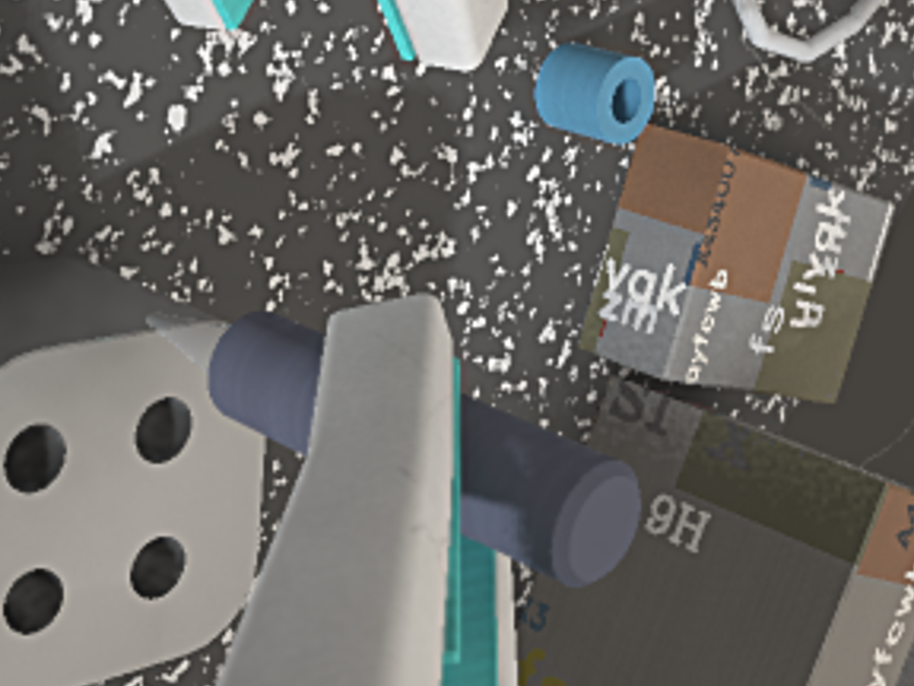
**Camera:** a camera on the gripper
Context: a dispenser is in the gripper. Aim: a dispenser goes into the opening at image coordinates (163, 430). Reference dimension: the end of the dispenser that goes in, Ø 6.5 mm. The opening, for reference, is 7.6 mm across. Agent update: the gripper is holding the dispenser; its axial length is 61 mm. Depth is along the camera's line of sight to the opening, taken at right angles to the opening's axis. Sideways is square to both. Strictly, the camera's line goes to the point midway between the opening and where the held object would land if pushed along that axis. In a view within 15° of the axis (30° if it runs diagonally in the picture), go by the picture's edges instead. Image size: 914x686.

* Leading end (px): (151, 318)
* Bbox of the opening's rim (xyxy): [135, 397, 191, 463]
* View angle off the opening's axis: 41.5 degrees
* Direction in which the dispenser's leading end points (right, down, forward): [-0.72, -0.31, 0.62]
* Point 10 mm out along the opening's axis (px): (220, 461)
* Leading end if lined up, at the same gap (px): (170, 434)
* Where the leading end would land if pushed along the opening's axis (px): (144, 315)
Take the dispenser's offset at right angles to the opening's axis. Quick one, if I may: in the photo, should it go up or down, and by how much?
Down, 10 mm
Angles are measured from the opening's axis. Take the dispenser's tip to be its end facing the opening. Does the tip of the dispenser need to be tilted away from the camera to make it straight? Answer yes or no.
yes
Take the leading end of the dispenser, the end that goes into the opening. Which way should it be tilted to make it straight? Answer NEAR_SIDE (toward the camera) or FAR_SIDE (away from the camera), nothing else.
FAR_SIDE
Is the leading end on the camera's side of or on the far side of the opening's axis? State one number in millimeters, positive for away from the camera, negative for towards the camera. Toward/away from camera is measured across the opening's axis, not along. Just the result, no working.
-10
